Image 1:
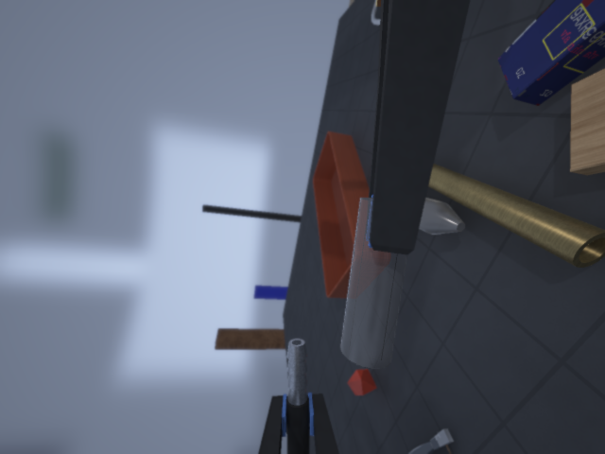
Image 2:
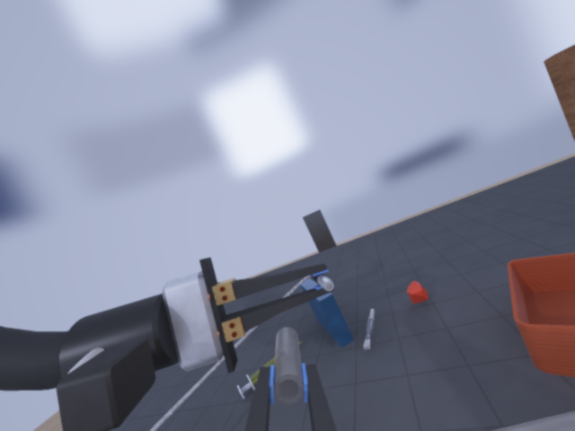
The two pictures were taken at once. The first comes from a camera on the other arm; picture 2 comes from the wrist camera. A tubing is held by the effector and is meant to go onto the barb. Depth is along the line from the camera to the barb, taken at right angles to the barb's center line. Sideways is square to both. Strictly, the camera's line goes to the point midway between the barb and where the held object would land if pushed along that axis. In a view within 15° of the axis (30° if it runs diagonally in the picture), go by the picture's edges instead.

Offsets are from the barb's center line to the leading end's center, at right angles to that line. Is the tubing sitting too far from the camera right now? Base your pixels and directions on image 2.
Yes

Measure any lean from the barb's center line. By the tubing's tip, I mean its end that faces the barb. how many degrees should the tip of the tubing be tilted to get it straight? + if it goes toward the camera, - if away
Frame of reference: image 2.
-7°

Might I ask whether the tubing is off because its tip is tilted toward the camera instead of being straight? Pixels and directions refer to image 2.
Yes

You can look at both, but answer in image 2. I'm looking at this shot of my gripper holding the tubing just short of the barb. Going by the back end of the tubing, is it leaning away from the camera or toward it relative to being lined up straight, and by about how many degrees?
Away from the camera, 7°

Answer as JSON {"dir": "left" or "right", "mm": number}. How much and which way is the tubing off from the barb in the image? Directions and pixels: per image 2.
{"dir": "left", "mm": 46}

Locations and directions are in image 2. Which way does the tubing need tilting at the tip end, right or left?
Left
